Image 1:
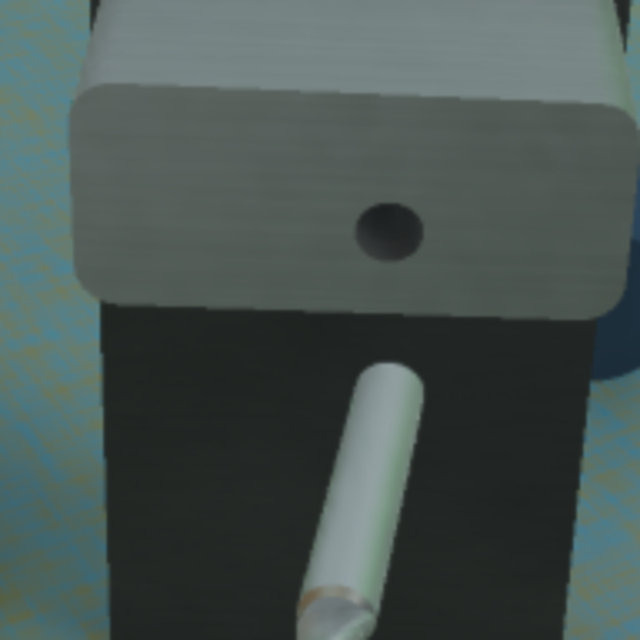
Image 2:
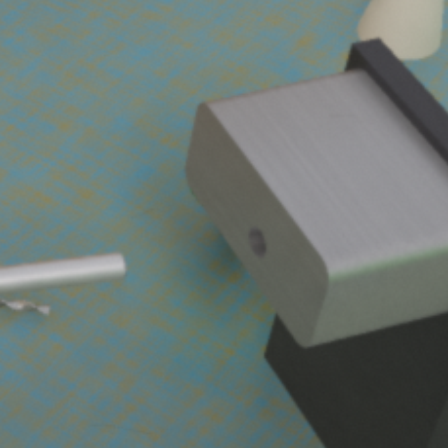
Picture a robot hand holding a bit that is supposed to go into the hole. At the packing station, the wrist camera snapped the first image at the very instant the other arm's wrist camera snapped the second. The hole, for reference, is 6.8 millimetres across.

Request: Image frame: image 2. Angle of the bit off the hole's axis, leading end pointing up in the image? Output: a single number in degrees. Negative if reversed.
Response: -6
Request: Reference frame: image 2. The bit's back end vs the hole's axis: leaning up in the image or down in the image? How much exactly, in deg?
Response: 6 degrees up
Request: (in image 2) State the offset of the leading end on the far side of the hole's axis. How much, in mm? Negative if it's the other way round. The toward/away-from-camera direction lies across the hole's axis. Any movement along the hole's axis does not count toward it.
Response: -2.2
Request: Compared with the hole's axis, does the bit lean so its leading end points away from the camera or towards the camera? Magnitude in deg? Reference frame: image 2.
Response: 4 degrees towards
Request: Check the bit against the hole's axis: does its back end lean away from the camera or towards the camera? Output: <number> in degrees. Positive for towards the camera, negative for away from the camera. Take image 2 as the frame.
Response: -4
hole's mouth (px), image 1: (389, 232)
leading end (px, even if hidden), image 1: (390, 388)
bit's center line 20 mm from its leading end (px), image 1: (356, 532)
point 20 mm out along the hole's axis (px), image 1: (388, 346)
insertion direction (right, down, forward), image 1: [-0.04, -0.50, 0.86]
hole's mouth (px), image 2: (257, 242)
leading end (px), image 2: (122, 265)
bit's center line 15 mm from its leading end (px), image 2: (50, 274)
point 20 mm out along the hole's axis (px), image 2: (168, 263)
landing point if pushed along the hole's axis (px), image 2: (260, 233)
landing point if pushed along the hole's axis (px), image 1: (391, 208)
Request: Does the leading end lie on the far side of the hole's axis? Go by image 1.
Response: no
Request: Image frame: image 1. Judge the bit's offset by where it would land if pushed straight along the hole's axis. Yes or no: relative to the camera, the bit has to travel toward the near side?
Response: No
